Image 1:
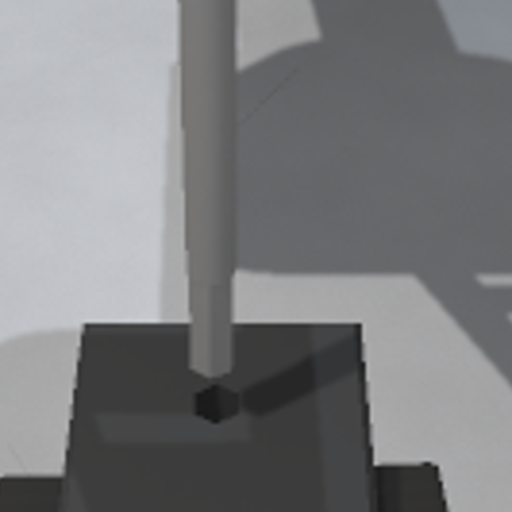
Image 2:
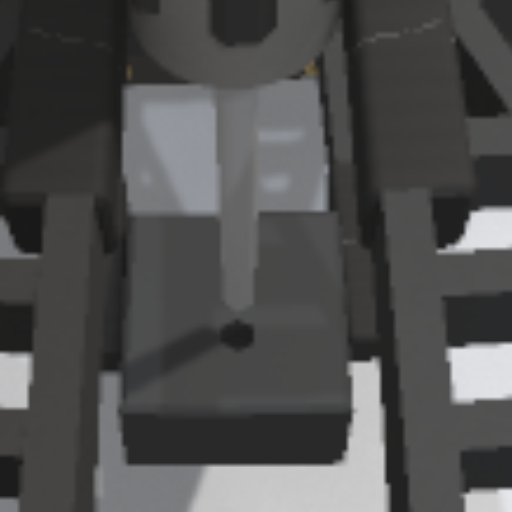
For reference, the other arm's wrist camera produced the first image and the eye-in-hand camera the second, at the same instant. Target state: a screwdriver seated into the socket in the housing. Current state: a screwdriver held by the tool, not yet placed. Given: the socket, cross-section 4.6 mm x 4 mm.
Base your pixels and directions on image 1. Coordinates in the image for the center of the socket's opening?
[216, 403]
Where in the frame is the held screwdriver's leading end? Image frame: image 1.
[212, 364]
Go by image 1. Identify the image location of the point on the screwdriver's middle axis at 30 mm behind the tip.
[207, 33]
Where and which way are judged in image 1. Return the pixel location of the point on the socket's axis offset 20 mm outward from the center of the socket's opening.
[209, 242]
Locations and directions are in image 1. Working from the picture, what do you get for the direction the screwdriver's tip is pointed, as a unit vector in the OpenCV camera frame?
[0.02, 0.75, 0.67]
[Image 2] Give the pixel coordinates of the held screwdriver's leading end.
[239, 297]
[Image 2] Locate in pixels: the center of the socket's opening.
[237, 335]
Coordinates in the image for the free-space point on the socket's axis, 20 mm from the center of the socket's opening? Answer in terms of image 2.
[239, 244]
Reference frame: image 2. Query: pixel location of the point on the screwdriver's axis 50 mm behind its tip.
[235, 58]
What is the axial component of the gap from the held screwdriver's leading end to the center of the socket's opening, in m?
0.0070 m
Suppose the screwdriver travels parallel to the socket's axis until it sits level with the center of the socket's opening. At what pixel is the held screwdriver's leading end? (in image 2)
[238, 327]
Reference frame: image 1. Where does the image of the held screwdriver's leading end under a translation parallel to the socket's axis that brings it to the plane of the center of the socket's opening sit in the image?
[214, 414]
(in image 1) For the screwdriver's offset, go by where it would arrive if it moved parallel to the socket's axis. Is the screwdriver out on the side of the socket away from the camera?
No
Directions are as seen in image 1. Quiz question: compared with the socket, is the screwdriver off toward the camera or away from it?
Toward it
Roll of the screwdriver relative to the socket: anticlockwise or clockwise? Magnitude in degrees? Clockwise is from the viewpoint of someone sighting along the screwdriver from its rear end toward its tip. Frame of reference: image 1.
clockwise, 4 degrees
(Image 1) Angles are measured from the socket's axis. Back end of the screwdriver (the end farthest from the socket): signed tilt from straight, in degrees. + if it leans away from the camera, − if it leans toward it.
8°
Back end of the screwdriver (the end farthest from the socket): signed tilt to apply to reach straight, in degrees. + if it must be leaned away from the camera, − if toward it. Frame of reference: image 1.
-8°
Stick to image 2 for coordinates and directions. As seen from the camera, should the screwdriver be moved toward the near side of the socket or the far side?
near
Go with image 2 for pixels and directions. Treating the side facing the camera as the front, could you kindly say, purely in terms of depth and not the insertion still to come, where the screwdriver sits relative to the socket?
Behind it
